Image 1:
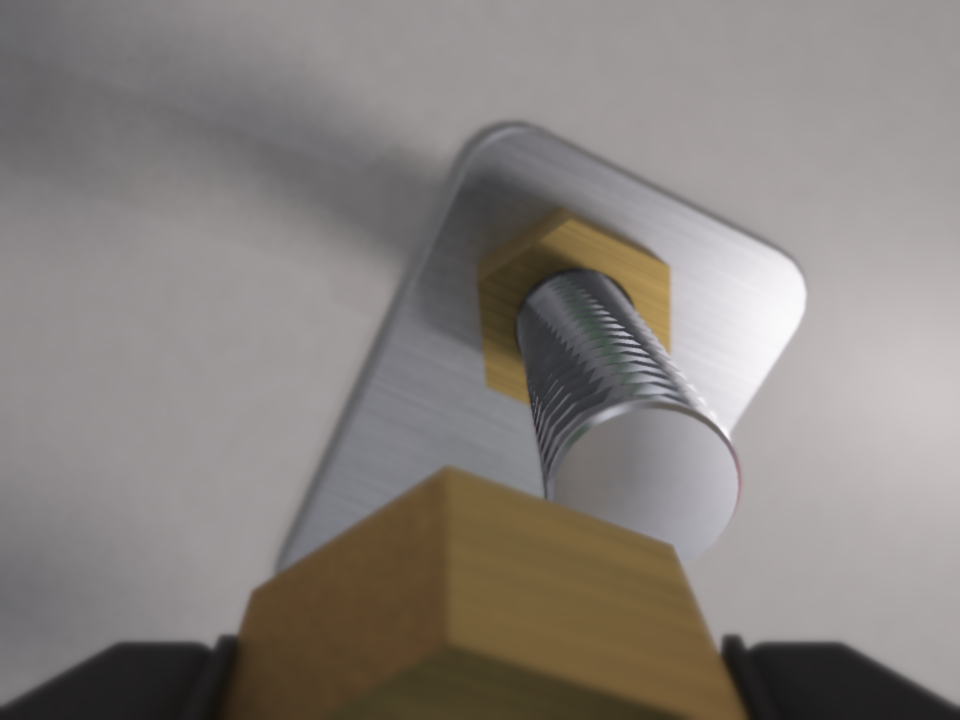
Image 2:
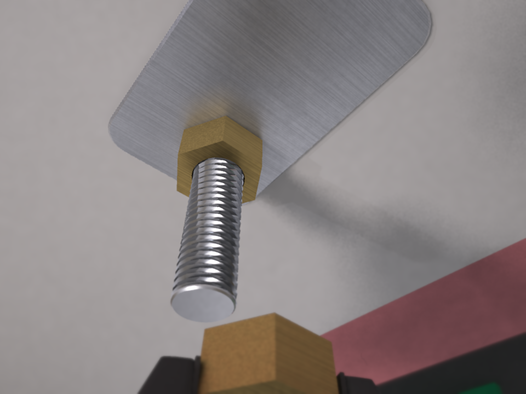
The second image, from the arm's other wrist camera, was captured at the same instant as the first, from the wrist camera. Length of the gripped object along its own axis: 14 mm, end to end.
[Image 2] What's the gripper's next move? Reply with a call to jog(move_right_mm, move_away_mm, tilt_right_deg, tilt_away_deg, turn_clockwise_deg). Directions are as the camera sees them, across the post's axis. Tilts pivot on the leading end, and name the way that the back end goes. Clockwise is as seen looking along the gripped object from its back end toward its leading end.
jog(-14.0, 2.5, 1, 6, 0)
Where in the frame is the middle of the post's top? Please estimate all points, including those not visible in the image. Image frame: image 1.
(645, 494)
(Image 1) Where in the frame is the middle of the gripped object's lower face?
(474, 654)
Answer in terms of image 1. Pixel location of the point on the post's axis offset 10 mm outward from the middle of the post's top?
(676, 568)
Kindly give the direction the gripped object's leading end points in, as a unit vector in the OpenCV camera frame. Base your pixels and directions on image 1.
[-0.04, -0.42, 0.91]
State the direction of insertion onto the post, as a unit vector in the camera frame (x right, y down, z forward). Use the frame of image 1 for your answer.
[0.00, -0.32, 0.95]
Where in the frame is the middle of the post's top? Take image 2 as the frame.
(203, 306)
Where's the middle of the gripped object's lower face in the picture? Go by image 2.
(263, 355)
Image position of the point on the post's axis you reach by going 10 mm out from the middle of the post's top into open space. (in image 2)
(198, 346)
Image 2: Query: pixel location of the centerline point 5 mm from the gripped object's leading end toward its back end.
(263, 377)
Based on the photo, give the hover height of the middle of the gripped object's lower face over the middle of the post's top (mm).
13 mm
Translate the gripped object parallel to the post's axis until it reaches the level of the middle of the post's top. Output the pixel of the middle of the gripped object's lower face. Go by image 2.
(263, 303)
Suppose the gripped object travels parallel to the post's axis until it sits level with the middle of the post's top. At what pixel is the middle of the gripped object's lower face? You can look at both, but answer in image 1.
(475, 547)
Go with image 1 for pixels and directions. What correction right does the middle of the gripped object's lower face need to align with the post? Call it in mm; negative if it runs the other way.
14
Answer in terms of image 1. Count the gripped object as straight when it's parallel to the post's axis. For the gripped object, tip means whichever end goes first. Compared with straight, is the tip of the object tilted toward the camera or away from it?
The tip is tilted 6° toward the camera.
